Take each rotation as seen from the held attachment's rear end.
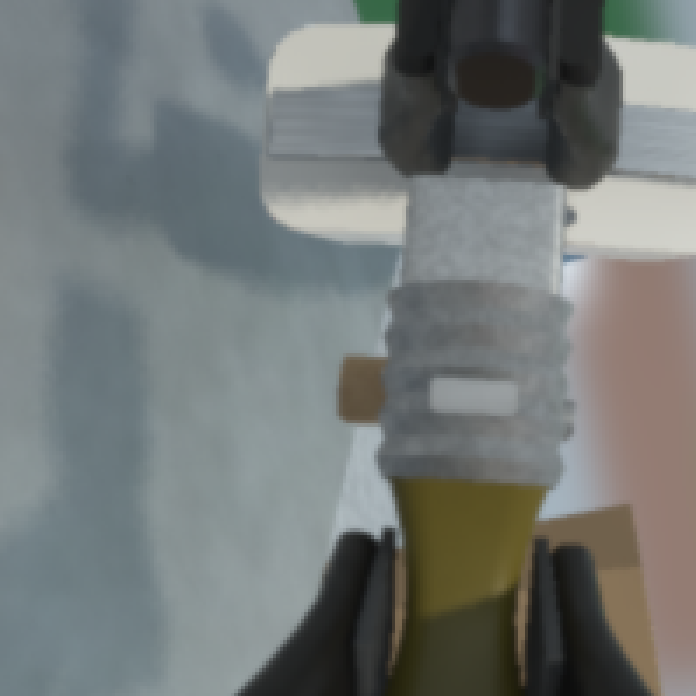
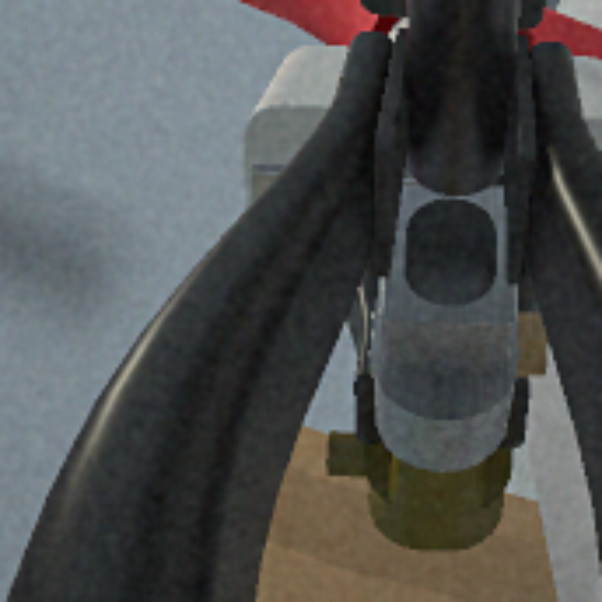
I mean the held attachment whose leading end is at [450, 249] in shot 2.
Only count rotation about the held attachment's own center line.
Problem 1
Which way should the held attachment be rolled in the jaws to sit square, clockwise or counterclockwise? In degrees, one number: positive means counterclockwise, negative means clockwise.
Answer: 0
